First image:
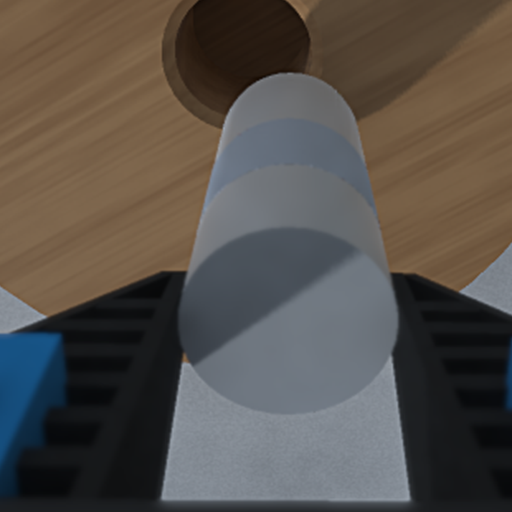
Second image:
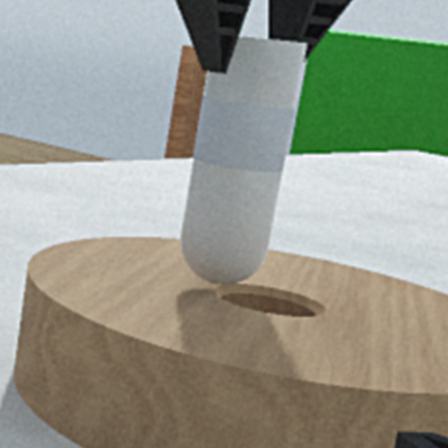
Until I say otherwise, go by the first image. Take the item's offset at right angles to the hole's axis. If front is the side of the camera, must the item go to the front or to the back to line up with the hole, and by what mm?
To the front, 9.6 mm.
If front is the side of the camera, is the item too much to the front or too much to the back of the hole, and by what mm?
Too much to the back, 9.6 mm.
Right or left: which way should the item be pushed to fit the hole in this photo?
It should be pushed to the left.
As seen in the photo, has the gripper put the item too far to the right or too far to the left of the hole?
It has put it too far to the right.
